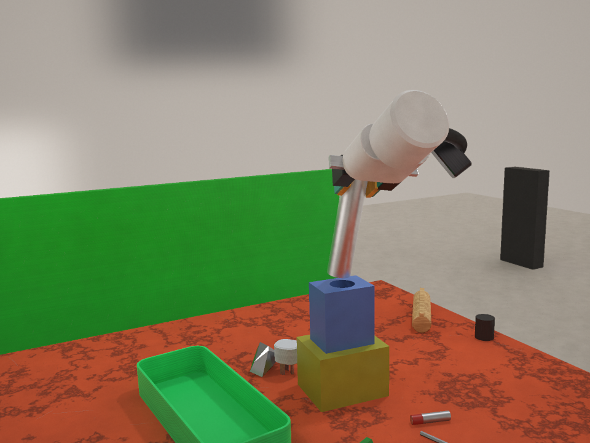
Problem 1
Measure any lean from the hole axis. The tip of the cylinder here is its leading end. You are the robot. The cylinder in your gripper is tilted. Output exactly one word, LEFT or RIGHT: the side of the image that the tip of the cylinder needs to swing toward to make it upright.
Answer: RIGHT

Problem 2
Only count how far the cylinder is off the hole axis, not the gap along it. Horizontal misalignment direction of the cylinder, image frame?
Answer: left

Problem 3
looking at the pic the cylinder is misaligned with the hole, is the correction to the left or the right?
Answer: to the right

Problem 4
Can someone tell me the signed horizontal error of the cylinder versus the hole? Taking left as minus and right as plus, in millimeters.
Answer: -4 mm

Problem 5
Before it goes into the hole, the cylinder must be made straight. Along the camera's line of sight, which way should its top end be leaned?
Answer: Away from the camera
